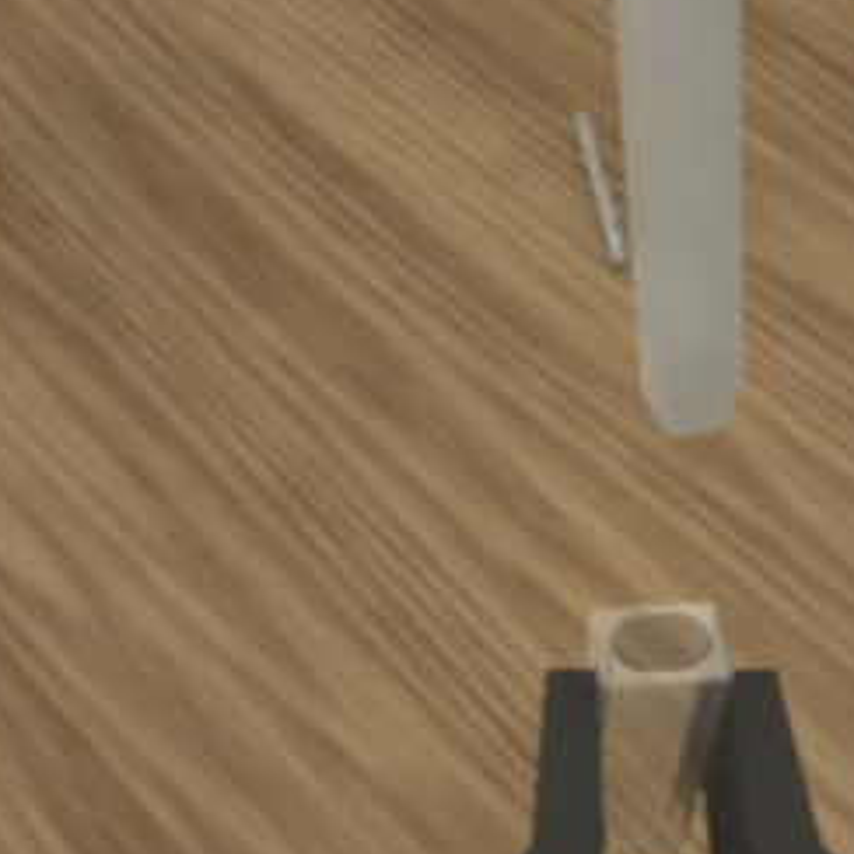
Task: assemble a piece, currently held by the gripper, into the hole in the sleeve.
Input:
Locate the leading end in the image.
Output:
[693, 425]
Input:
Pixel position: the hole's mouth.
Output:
[661, 642]
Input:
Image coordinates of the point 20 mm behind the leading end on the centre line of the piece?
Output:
[685, 201]
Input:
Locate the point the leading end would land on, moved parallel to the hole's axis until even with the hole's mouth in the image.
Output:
[658, 634]
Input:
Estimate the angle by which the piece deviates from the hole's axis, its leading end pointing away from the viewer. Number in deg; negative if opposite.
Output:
-8
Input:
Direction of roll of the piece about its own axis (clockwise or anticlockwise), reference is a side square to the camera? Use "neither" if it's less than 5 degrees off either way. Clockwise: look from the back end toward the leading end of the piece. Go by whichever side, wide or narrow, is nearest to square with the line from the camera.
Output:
Anticlockwise
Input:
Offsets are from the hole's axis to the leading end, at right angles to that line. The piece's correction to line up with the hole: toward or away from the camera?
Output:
Toward
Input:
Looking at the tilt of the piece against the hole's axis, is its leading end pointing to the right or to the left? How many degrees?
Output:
11 degrees right
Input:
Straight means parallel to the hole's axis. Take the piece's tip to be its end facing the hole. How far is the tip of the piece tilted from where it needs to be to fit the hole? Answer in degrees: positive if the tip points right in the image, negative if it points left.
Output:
+11°
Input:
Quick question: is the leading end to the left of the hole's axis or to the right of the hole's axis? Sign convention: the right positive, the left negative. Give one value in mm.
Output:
0
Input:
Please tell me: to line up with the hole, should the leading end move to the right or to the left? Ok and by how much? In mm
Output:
0 mm
